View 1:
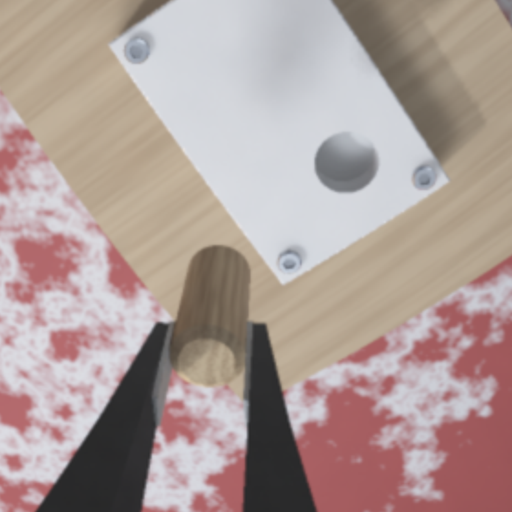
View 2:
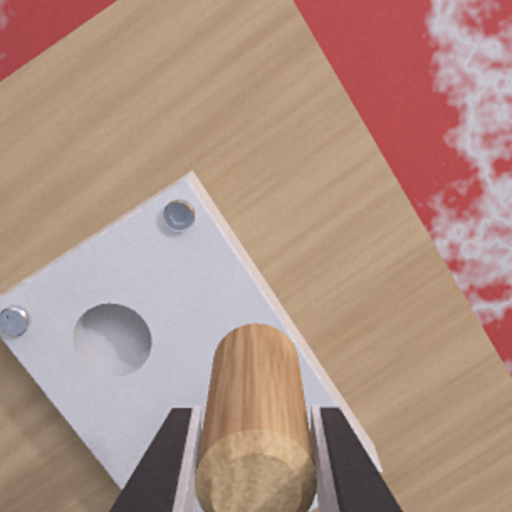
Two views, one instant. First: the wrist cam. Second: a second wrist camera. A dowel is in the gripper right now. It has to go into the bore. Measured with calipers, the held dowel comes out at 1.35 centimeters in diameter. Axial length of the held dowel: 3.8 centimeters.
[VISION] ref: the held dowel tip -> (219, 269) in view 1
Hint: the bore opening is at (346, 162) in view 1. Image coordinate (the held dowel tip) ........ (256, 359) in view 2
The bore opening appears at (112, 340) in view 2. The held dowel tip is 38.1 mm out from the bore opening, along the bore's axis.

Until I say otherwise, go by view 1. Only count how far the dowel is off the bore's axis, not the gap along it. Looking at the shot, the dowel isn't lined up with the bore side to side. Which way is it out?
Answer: Left
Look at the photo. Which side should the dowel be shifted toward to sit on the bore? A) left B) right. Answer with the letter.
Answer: B
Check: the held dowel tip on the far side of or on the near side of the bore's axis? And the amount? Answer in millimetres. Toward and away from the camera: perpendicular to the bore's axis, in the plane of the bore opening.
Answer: 10 mm to the far side
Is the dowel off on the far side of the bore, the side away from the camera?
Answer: Yes
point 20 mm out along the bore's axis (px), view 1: (355, 189)
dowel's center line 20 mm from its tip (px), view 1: (213, 313)
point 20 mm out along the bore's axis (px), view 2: (91, 378)
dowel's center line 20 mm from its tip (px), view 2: (256, 417)
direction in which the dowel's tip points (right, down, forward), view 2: [-0.02, -0.27, 0.96]
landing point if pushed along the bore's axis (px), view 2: (256, 290)
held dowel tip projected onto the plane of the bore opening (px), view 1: (228, 206)
